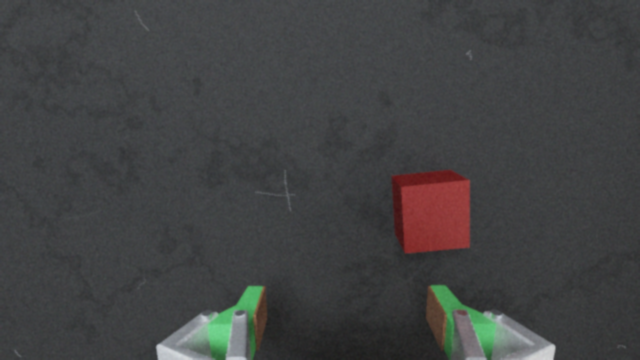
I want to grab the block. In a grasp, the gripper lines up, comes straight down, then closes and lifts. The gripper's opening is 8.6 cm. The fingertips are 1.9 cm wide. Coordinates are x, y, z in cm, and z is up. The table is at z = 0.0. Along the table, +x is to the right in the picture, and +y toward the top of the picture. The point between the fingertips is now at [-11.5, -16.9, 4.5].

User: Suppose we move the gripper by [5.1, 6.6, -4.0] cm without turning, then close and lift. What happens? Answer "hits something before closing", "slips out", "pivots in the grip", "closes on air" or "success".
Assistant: success
